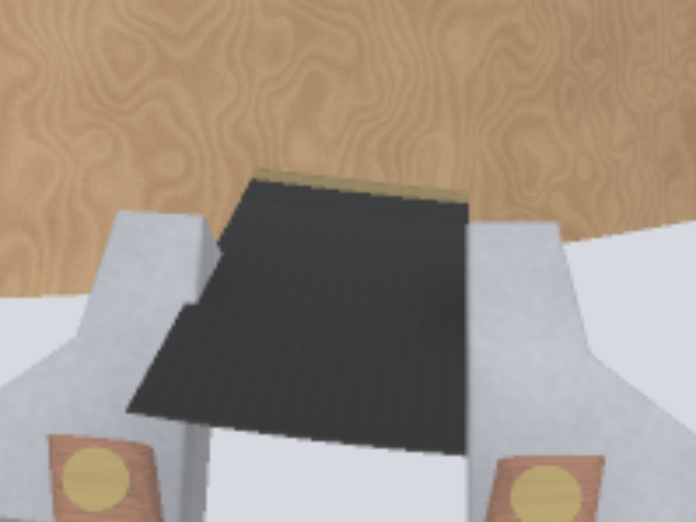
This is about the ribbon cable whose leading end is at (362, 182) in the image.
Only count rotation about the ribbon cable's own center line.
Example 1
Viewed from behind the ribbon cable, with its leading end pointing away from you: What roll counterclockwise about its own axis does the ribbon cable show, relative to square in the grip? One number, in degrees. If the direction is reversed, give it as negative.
-6
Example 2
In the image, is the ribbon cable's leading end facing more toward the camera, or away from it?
Away
